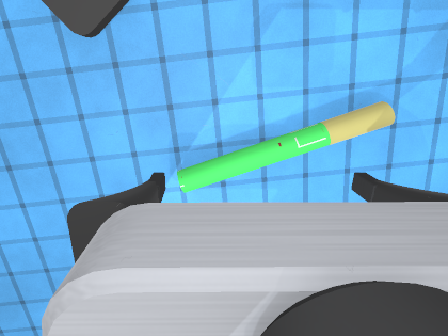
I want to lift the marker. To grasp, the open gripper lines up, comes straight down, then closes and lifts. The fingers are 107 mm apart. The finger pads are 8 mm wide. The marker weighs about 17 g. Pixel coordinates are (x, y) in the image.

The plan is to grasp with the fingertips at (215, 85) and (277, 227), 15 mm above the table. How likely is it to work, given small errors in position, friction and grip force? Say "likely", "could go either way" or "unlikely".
unlikely
